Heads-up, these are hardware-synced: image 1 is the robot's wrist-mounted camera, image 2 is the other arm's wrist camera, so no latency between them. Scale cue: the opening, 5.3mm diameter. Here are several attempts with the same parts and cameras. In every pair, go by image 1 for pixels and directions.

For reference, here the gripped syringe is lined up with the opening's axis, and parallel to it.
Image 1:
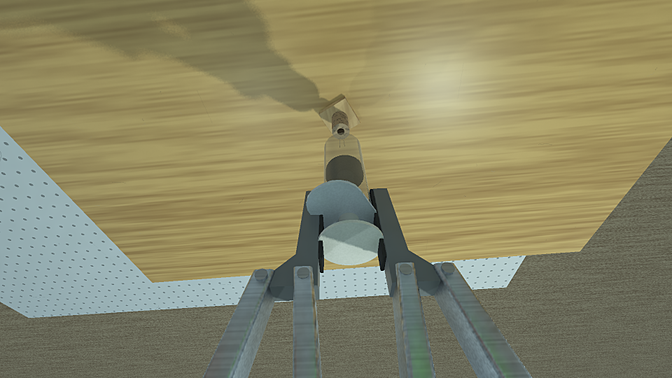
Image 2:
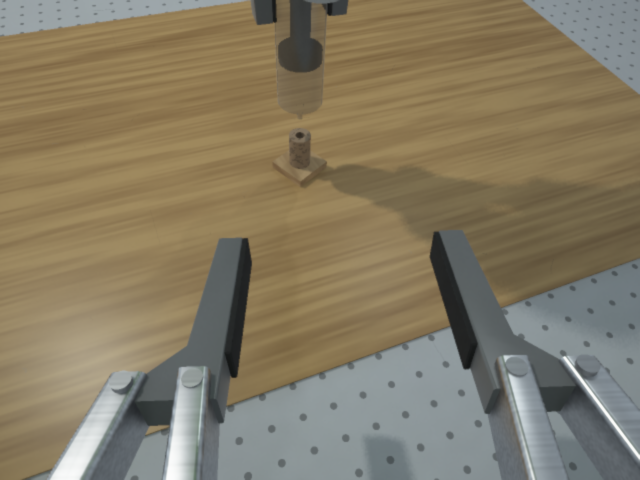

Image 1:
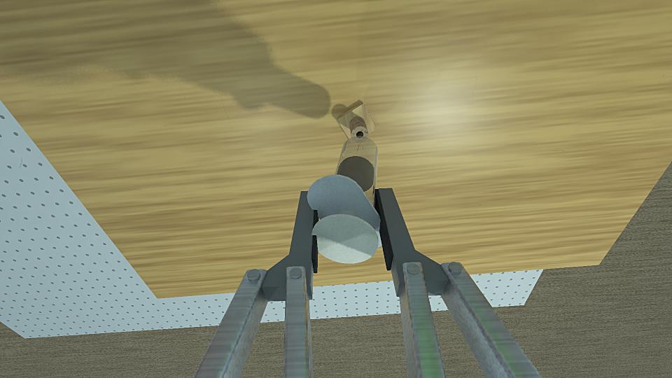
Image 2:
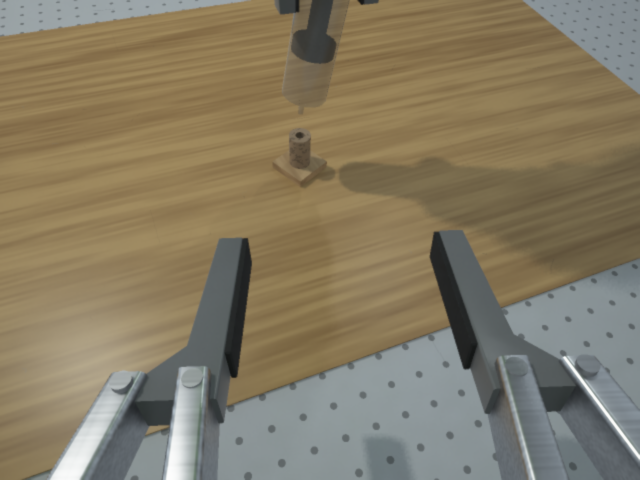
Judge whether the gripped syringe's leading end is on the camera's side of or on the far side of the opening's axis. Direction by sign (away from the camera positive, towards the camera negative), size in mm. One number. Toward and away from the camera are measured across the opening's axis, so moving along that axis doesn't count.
0.9
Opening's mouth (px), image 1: x=359, y=134
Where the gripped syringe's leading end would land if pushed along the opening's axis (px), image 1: x=359, y=136

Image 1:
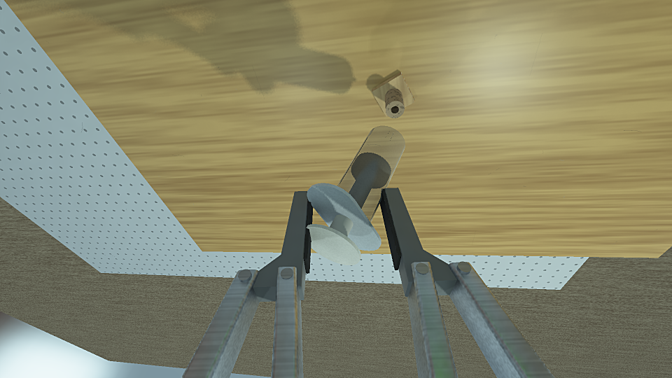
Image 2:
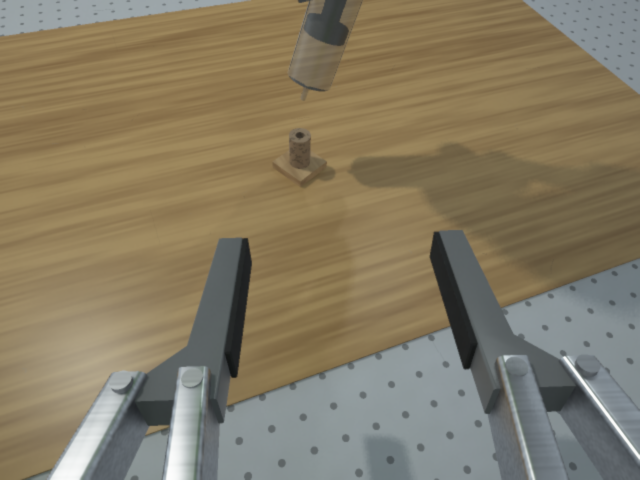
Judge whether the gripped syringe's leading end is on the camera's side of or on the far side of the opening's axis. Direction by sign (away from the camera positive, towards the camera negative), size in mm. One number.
3.8
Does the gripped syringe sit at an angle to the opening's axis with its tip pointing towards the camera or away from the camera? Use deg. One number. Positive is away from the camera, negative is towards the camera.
-3
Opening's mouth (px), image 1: x=395, y=109
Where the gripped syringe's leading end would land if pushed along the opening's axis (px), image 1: x=390, y=115

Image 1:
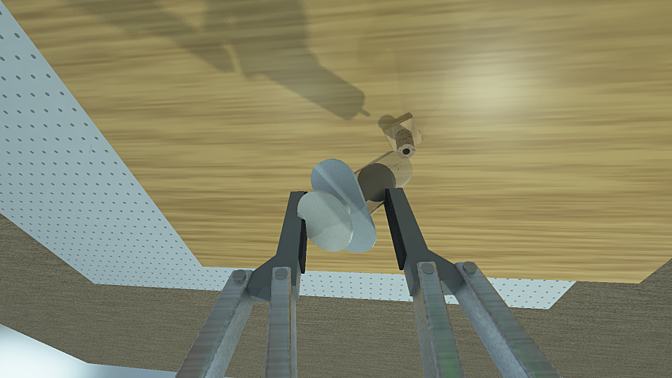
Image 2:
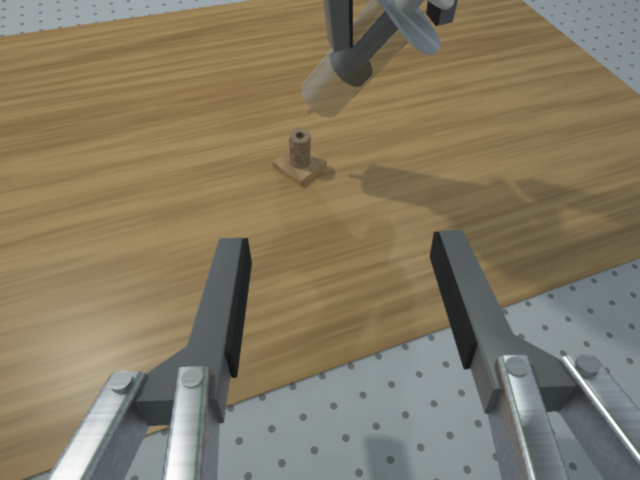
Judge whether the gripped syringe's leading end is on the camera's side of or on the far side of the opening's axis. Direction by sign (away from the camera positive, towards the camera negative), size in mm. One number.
-1.5
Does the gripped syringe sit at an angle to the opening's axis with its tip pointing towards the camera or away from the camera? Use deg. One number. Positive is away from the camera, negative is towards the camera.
24
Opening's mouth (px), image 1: x=406, y=151
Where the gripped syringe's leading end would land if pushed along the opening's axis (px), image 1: x=399, y=150
